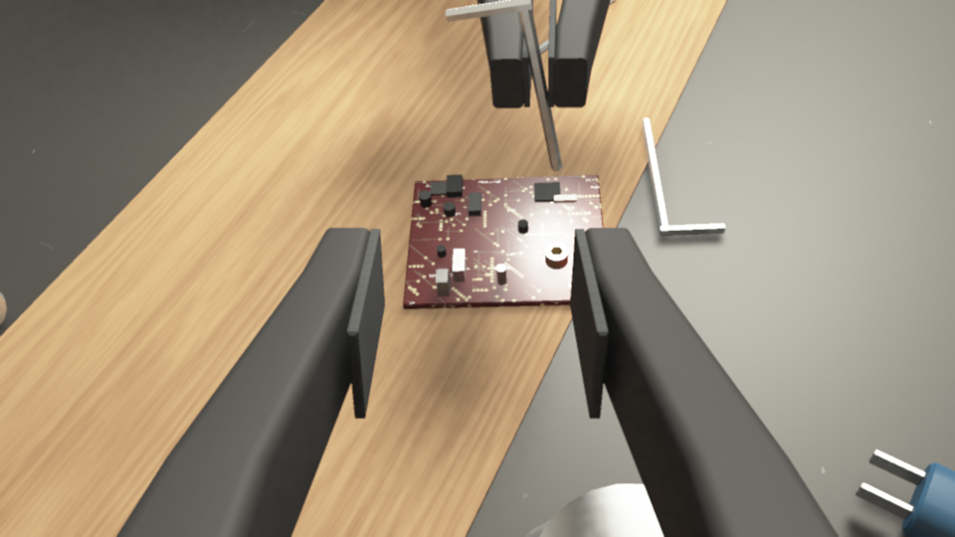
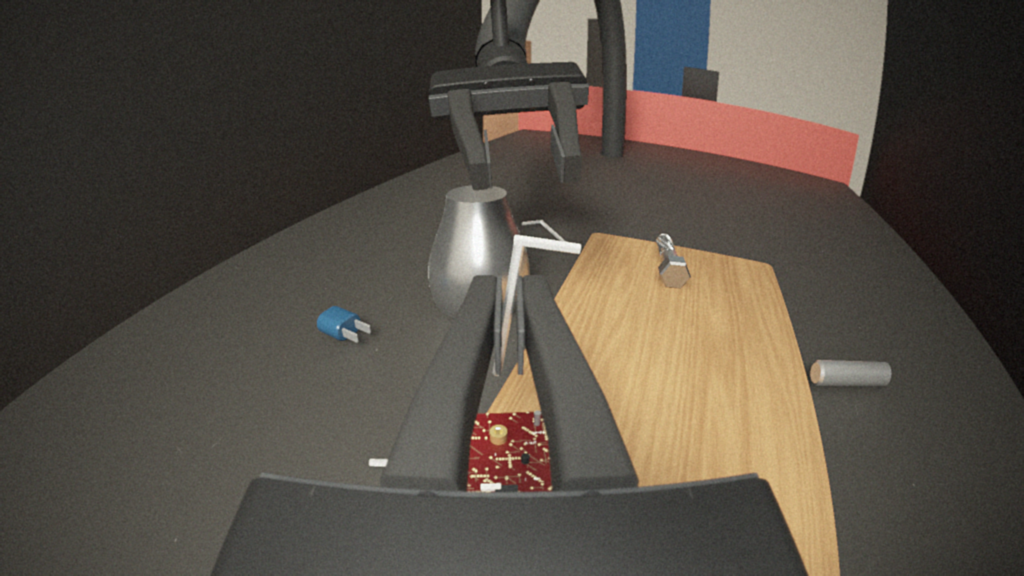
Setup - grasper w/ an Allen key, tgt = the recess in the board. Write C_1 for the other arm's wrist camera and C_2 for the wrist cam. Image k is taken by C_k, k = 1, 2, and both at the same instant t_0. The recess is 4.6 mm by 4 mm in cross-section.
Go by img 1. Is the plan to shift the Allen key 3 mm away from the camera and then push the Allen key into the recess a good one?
No. That move goes the wrong way. Swing the Allen key's top 8° right, pivoting on its tip. Twist it 3° counterclockwise, as seen from its top. Move the Allen key 3 mm toward the camera. Then slide it straight in.
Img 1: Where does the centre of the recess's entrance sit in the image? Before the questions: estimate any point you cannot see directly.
(556,251)
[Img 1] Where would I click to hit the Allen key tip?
(556,168)
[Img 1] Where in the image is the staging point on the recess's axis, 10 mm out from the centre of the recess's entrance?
(556,233)
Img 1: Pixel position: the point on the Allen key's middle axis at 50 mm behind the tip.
(533,48)
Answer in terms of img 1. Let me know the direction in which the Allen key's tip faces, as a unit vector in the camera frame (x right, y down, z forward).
[0.21, 0.63, 0.74]
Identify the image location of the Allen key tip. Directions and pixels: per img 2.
(496,373)
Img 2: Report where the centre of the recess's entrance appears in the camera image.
(498,431)
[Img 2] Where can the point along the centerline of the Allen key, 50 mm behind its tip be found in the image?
(513,276)
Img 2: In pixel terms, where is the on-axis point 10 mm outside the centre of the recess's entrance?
(498,417)
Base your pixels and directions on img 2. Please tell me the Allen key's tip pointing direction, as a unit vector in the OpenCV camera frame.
[-0.15, 0.85, 0.51]
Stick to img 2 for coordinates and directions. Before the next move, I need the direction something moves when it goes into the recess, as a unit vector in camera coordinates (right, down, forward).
[0.00, 0.86, 0.51]
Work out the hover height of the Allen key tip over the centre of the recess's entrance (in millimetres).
41 mm
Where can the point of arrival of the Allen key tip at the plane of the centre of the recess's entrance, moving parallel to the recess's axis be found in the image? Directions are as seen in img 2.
(498,434)
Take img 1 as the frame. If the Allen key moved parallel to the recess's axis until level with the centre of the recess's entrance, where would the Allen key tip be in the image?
(556,246)
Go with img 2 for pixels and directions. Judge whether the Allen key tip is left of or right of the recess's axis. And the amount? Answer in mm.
0 mm
